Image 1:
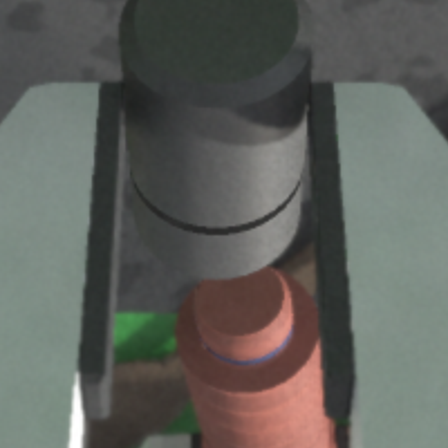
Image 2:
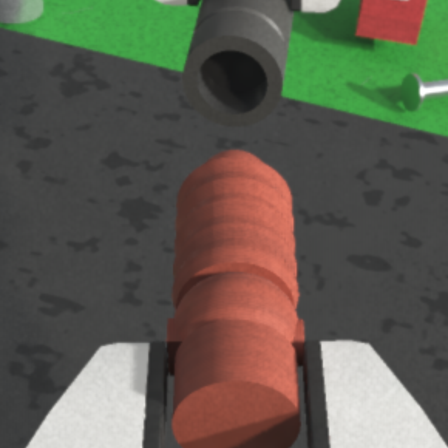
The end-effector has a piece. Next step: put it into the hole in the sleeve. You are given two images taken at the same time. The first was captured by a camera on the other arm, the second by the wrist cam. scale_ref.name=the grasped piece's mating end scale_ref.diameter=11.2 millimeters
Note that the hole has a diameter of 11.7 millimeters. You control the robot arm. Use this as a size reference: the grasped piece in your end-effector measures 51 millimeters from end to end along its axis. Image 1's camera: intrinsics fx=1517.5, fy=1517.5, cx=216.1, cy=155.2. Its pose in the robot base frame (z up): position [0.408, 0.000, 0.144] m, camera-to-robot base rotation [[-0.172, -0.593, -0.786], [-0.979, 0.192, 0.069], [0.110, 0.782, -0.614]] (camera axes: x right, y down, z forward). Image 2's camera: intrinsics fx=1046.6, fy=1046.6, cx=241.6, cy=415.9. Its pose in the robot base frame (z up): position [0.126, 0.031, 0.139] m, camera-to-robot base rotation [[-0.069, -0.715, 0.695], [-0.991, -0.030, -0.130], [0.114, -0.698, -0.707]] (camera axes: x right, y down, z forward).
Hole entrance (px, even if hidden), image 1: (216,206)
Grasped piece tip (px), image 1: (240,297)
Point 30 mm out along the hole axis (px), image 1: (216,345)
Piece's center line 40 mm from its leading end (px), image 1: (270,444)
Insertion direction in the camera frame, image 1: [0.00, -0.57, -0.82]
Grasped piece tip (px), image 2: (234,177)
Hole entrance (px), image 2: (232,82)
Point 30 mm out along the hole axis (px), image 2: (209,192)
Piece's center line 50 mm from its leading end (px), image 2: (236,422)
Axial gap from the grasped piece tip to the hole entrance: 22.7 mm
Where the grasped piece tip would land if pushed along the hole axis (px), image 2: (248,96)
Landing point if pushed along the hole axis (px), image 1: (243,186)
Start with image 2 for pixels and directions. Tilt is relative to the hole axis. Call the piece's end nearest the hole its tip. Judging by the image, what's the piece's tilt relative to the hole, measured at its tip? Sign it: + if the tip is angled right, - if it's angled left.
-6°
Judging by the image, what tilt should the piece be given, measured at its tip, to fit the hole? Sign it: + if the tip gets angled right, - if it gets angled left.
6°
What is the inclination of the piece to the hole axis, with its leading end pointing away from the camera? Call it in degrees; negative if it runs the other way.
2
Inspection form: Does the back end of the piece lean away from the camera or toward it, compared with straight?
The back end leans 2° toward the camera.
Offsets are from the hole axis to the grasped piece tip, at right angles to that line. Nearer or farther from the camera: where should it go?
nearer
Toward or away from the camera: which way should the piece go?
Toward the camera
